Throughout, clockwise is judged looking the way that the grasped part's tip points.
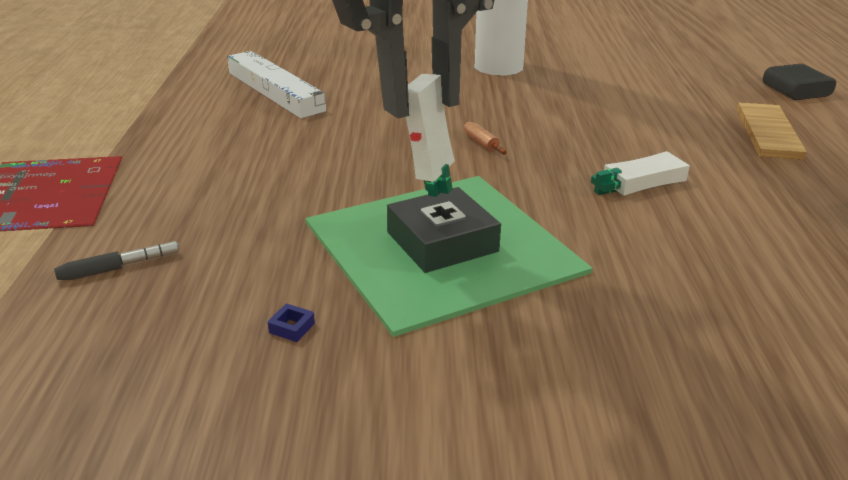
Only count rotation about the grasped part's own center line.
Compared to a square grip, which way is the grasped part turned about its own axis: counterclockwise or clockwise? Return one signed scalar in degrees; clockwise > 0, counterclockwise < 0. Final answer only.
-30

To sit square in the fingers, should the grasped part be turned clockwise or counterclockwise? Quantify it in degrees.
30 degrees clockwise

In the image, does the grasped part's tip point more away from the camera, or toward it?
away
